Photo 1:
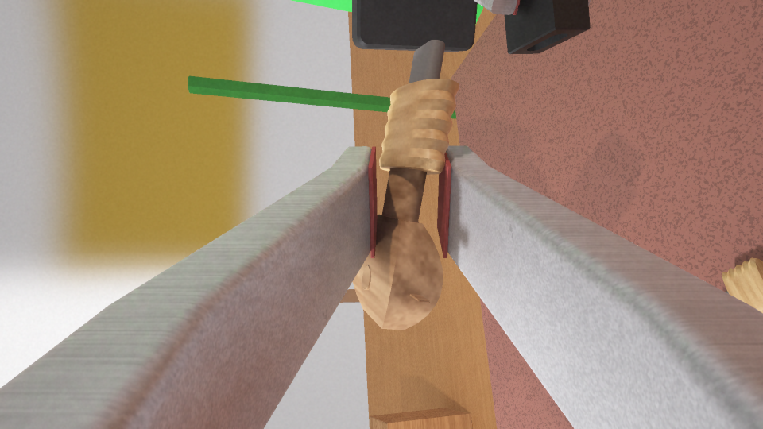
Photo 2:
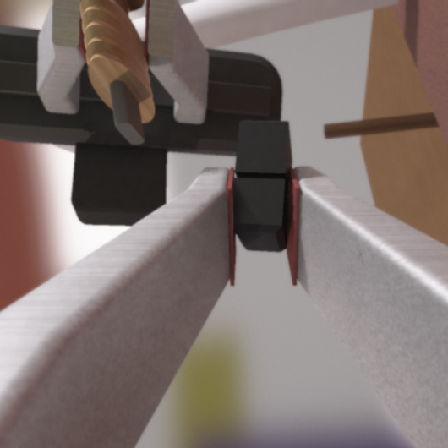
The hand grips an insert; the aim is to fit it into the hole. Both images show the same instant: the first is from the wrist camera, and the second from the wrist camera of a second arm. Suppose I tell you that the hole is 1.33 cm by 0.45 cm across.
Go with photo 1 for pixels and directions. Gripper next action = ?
Swing the insert's rear end 15° right and 6° away from the camera, pivoting on its tip. Move the insert 27.8 mm right and 17.8 mm away from the camera. Then guide it straight in.

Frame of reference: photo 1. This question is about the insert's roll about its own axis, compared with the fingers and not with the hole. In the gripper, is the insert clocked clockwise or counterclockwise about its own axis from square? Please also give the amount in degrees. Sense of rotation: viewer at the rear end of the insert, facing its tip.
clockwise, 20°
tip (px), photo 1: (429, 47)
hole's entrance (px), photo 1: (546, 42)
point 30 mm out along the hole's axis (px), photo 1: (556, 159)
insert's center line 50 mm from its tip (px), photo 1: (392, 256)
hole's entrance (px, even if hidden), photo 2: (268, 140)
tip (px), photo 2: (130, 134)
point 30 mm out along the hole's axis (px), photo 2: (277, 28)
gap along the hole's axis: 0.8 mm
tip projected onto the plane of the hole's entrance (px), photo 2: (130, 137)
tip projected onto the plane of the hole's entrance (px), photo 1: (429, 44)
